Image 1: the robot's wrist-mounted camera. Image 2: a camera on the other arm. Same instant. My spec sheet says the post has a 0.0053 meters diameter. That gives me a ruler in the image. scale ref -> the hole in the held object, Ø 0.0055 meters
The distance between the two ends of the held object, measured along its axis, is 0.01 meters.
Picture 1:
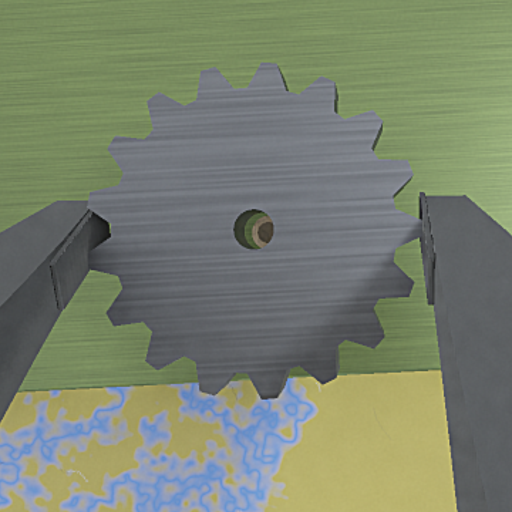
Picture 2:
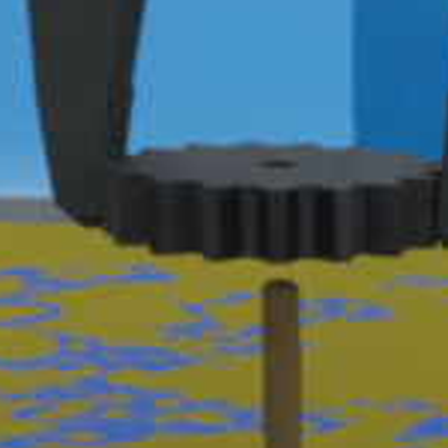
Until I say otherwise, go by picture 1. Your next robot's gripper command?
It's lined up and straight, so slide it straight on.
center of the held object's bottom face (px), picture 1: (263, 231)
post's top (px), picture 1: (268, 232)
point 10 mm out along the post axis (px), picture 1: (259, 230)
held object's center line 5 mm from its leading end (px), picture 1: (258, 230)
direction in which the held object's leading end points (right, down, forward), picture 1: [0.01, 0.05, 1.00]
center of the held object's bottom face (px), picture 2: (279, 233)
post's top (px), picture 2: (280, 280)
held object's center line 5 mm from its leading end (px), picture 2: (278, 197)
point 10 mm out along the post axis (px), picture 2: (279, 208)
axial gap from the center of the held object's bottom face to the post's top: 6.6 mm
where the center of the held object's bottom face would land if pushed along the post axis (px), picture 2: (279, 280)
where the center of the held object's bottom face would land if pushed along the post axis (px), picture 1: (268, 232)
